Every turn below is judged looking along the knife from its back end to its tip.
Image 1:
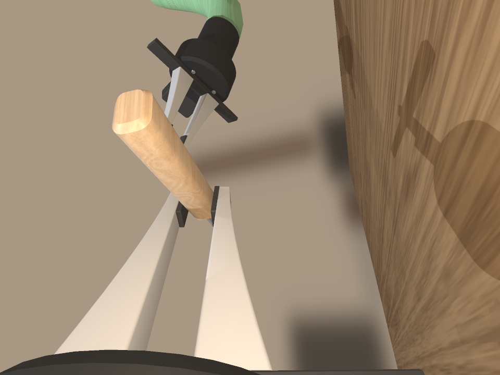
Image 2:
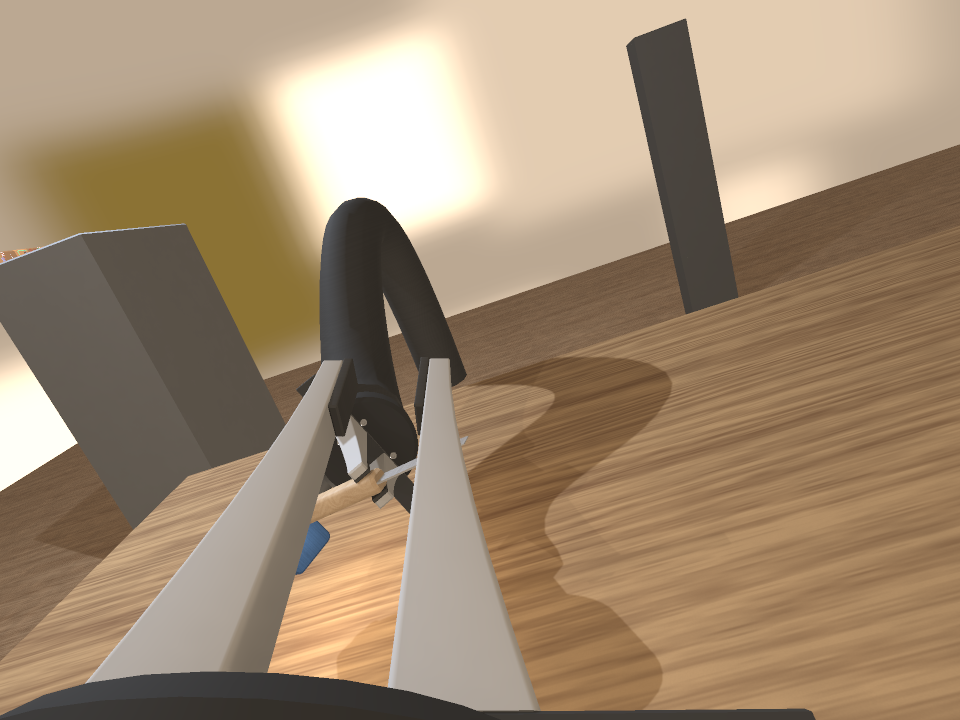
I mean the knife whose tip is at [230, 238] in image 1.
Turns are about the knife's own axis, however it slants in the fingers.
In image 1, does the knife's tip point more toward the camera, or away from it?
Away
